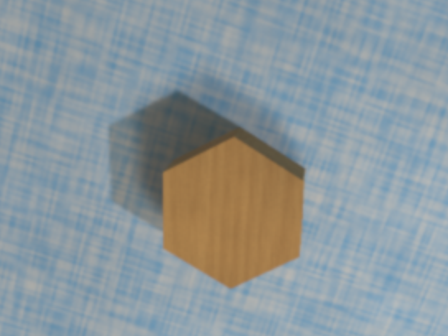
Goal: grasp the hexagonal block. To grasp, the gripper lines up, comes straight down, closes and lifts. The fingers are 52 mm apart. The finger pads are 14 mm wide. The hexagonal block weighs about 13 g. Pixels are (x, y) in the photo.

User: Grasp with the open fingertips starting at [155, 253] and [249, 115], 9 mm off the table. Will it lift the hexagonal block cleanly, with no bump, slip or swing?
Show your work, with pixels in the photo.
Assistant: Way in: clear.
The fingers overlap it by 6 mm from their tips.
Width at the pads: 40 mm
Once gripped, the pads press on it head-on.
Weight: about 13 g
Center of mass: [235, 208], 12 mm horizontally from the middle of where it's gripped
The pads can hold that.
Answer: Yes.
